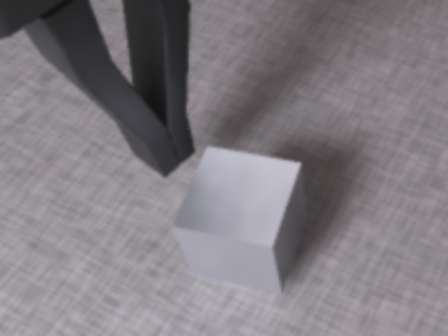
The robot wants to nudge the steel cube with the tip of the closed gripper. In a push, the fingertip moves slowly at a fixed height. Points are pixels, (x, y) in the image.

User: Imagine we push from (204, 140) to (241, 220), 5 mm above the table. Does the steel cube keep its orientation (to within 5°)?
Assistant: No
